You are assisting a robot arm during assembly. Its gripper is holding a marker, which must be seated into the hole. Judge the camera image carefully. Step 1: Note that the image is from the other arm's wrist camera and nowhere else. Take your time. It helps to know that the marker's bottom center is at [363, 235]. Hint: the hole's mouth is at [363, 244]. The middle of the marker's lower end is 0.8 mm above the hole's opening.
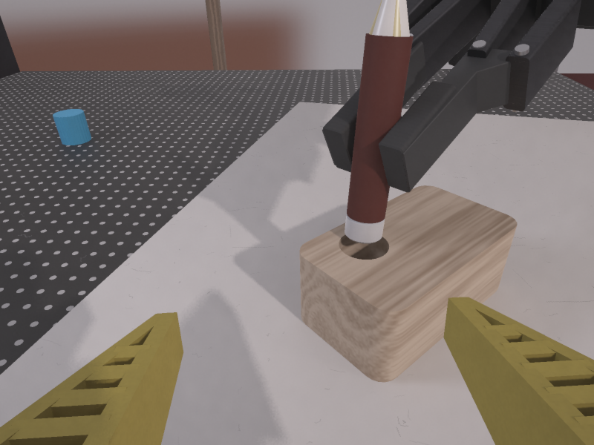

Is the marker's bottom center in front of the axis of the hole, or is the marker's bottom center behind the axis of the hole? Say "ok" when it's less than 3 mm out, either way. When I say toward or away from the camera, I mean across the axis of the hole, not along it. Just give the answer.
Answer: behind
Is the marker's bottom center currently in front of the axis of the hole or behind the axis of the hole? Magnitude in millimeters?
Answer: 5.5 mm behind
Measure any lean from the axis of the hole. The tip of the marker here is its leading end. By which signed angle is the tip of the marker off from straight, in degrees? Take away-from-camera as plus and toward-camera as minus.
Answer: -4°
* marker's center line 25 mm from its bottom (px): [370, 178]
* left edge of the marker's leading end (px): [346, 233]
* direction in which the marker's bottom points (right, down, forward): [-0.04, 0.89, 0.46]
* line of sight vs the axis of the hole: 55 deg
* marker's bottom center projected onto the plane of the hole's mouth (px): [362, 237]
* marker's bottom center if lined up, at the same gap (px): [363, 243]
